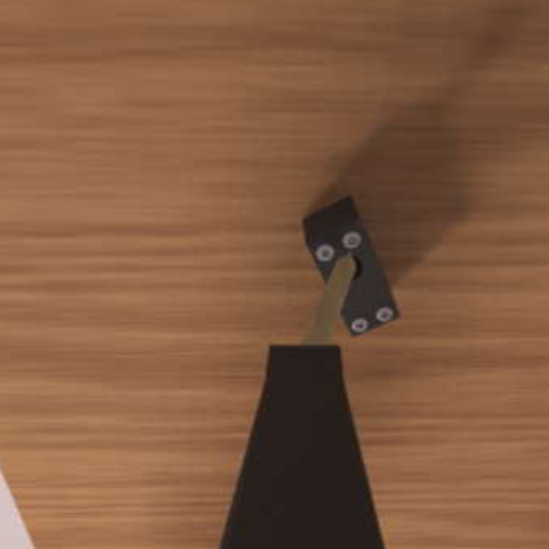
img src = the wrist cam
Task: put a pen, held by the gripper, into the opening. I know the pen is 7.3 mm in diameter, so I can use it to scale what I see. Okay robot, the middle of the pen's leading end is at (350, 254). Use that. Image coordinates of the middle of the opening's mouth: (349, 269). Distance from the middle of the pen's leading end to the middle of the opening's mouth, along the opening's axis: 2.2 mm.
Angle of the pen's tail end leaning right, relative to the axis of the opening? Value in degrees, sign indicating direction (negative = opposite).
-14.9
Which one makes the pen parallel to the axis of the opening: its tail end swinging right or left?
right
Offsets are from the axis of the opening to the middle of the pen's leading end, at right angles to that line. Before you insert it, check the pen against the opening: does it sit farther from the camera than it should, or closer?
Closer
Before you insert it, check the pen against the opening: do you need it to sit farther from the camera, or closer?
Farther
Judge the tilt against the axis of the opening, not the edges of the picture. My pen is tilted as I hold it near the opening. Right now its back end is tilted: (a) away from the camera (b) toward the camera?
b
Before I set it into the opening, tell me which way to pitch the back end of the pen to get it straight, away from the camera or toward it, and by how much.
Away from the camera by 5.0°
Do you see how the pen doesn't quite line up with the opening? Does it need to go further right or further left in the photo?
It needs to go further left.
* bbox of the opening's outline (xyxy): [336, 256, 362, 281]
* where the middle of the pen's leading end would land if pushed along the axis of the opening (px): (349, 251)
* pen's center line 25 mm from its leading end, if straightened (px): (359, 285)
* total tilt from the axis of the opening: 15.7°
